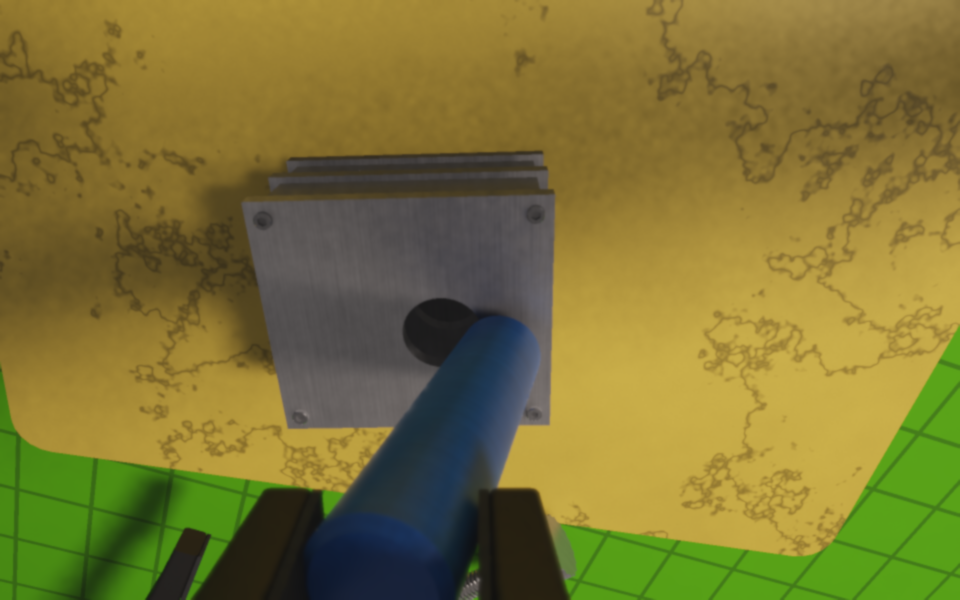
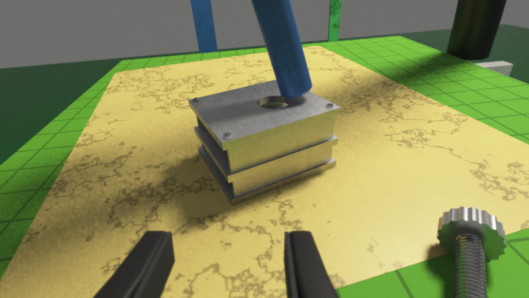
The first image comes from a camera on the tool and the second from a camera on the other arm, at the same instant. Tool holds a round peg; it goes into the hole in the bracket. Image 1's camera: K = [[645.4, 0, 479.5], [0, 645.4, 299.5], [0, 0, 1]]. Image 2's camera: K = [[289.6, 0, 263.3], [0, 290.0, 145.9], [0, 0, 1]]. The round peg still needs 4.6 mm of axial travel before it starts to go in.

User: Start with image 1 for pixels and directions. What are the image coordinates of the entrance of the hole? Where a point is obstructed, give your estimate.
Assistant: [442, 333]

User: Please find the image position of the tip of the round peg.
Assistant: [501, 352]

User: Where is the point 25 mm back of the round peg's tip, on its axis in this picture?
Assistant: [485, 382]

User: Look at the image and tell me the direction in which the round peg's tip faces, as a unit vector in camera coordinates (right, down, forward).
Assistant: [0.21, -0.25, 0.95]

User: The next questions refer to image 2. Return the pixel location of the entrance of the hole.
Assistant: [273, 101]

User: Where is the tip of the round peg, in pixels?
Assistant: [297, 92]

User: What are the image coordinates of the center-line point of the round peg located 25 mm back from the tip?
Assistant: [288, 60]

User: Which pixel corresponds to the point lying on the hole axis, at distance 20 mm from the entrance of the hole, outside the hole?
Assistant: [272, 76]

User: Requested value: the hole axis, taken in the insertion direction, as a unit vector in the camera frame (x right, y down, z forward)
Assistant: [0.06, 0.85, 0.52]

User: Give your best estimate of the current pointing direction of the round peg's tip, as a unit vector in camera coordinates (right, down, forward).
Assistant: [0.32, 0.86, 0.41]

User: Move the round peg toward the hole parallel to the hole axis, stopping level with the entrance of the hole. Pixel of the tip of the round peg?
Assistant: [297, 98]

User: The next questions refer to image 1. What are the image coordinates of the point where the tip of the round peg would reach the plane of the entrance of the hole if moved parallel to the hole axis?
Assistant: [501, 344]

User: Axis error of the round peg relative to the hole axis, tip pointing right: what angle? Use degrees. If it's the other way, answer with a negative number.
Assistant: 12

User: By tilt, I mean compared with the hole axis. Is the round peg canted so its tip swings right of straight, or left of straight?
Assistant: Right

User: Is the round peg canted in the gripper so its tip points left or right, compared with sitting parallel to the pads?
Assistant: Right

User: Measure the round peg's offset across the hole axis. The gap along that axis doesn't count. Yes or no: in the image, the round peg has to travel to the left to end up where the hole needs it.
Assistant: Yes

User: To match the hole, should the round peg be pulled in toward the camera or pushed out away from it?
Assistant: Pulled in

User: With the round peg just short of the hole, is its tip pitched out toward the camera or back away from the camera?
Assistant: Back away from the camera

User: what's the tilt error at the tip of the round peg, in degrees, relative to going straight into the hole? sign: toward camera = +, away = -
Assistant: -11°
